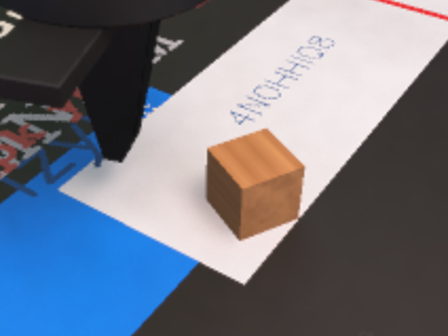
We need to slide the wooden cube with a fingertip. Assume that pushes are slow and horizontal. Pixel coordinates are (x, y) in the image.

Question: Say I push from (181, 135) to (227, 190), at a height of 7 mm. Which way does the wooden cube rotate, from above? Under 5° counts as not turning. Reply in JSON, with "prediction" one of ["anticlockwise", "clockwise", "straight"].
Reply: {"prediction": "anticlockwise"}
